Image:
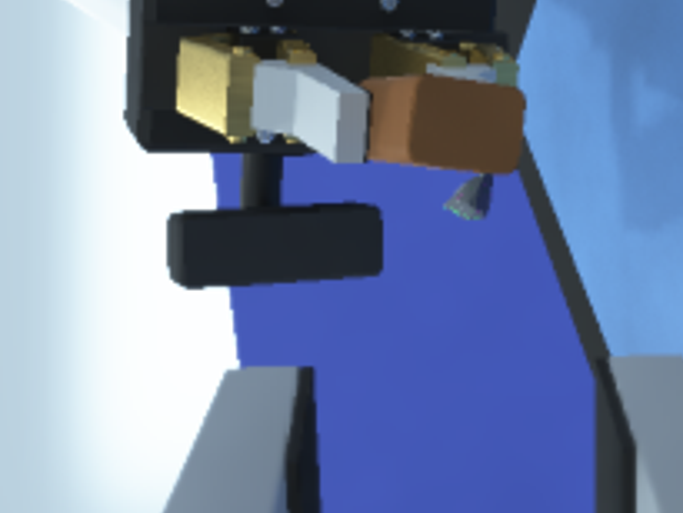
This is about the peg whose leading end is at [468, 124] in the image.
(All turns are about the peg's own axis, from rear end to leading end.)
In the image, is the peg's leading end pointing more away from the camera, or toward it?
toward

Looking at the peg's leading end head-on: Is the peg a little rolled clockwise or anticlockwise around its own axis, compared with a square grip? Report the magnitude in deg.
clockwise, 7 deg

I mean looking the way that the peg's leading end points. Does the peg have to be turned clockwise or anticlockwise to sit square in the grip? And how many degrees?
clockwise, 7 deg
